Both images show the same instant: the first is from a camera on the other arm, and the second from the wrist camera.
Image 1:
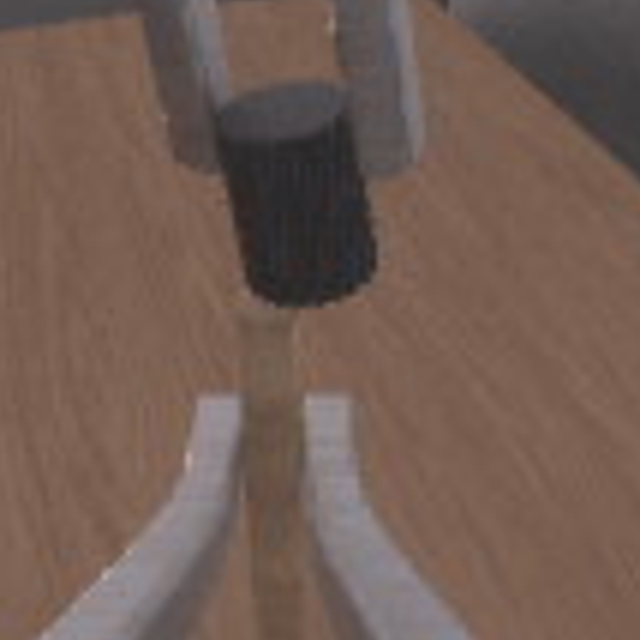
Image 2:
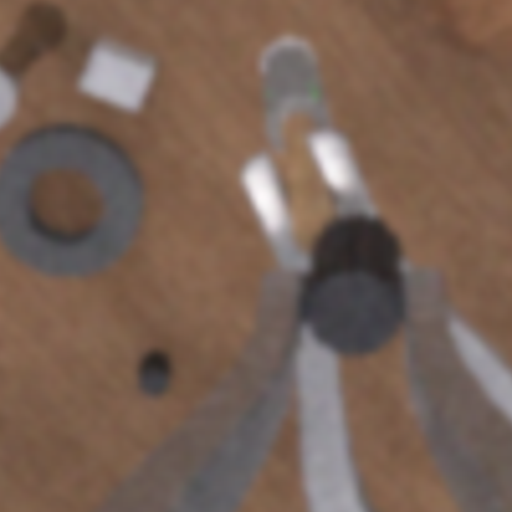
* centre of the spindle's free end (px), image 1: (265, 302)
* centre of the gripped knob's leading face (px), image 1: (312, 271)
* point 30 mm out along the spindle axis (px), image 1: (253, 45)
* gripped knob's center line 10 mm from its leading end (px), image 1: (297, 189)
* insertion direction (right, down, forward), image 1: [0.02, 0.84, 0.55]
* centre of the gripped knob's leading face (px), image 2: (356, 252)
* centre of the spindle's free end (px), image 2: (314, 235)
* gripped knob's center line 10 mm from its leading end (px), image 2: (355, 284)
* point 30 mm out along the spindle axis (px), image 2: (327, 317)
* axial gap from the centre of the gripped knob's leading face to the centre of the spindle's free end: 5.6 mm
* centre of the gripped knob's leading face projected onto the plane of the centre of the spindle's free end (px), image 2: (353, 239)
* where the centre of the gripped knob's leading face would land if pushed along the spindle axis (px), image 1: (313, 317)
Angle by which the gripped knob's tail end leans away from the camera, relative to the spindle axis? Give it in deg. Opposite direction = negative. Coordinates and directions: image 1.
-1.7
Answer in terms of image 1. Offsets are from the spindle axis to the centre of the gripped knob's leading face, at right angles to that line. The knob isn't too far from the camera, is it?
No, it isn't.
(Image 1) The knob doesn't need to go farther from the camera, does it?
Yes, it does.
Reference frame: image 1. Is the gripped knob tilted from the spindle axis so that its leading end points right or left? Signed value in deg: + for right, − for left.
7.7
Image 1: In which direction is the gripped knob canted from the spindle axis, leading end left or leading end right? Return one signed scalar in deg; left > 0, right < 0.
-7.7
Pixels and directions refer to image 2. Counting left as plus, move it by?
6.0 mm
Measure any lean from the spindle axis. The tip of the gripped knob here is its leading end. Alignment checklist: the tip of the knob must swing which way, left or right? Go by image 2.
left
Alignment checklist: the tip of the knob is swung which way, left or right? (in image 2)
right
